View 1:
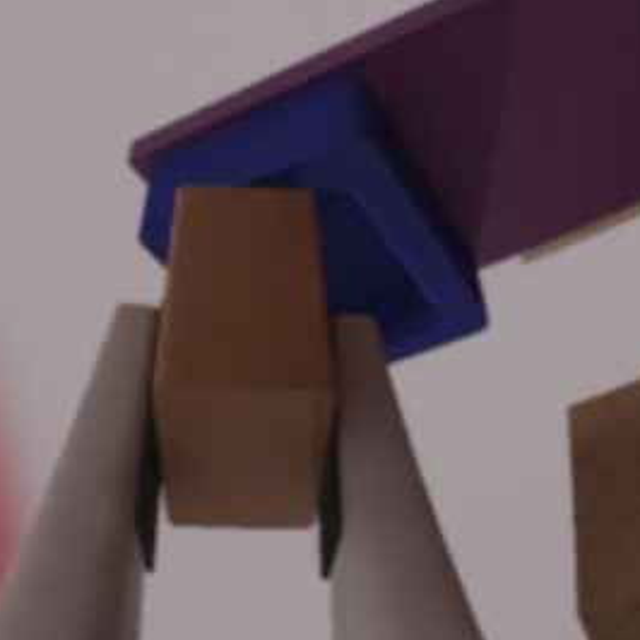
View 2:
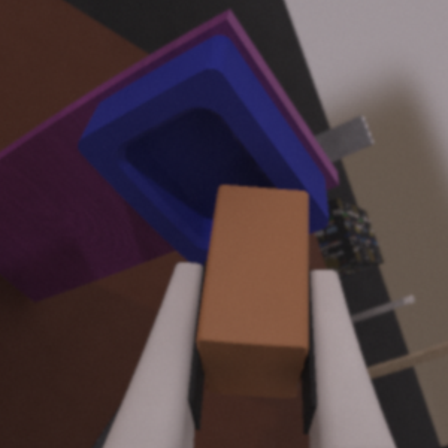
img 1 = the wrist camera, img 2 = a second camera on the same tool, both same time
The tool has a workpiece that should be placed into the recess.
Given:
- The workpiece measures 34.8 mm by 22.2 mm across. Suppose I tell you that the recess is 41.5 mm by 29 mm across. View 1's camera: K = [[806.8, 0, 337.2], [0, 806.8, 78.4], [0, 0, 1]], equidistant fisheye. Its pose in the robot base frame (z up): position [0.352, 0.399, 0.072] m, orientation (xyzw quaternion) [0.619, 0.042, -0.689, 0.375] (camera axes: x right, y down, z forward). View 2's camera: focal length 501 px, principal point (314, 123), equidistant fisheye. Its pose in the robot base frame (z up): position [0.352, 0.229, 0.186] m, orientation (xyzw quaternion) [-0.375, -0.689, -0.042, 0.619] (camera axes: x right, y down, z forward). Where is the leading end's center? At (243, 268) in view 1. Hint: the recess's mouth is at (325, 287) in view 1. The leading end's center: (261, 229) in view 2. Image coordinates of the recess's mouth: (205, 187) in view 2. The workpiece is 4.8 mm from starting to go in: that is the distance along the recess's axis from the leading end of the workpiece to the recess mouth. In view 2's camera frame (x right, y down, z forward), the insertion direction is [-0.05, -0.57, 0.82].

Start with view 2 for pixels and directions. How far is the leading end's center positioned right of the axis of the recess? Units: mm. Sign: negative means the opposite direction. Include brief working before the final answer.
Leading end at (261, 229), recess at (205, 187)
Gap along the axis ≈ 4.8 mm
Pushed straight in, it lands at (261, 217)
Its miss has a component of 58.9 px right
Scale that way ≈ 3.69 px/mm
Offset = 58.9 / 3.69 = 16.0 mm
Answer: 16.0

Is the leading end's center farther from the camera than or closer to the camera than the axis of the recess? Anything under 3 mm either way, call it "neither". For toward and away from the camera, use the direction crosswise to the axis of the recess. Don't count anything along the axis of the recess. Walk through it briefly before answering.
View 2: leading end at (261, 229), recess at (205, 187)
View 1: leading end at (243, 268), recess at (325, 287)
Let g be the gap along the axis, d the offset away from view 2's camera, and s the offset to the right in view 2
s ≈ 16.0 mm
In view 2 it looks 8.5 mm out along the axis: 0.68 g + 0.73 d - 0.06 s = 8.5
In view 1 it looks -3.8 mm out along the axis: 0.76 g - 0.64 d - 0.13 s = -3.8
Solving: g = 4.8 mm, d = 8.4 mm
Answer: farther

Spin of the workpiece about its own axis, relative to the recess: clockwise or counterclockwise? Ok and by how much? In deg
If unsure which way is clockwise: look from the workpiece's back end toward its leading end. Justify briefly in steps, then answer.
Across its leading end, its midline runs from (220, 226) to (302, 232)
Matched to the recess, that would run from (227, 240) to (297, 218)
So it's rolled about 34° clockwise
Answer: 34° clockwise

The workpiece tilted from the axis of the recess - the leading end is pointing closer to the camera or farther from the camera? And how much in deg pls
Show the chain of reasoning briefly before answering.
If it were straight, the workpiece would be seen about 47° from end-on
It's seen about 53° from end-on
Its back end leans 53 - 47 = 6° farther from the camera, so its leading end points closer to the camera
Answer: 6° closer
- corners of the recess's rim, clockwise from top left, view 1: (197, 247), (343, 187), (439, 320), (311, 365)
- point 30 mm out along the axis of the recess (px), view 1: (332, 425)
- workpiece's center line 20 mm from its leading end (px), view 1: (242, 354)
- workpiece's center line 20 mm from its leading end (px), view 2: (256, 293)
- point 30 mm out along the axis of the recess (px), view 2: (190, 277)
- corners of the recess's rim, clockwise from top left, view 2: (115, 154), (205, 107), (291, 217), (207, 250)
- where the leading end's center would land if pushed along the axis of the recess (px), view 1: (244, 248)

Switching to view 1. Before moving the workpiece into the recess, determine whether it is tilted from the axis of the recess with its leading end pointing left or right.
left

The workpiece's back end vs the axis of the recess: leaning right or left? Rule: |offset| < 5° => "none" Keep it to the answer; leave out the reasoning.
none
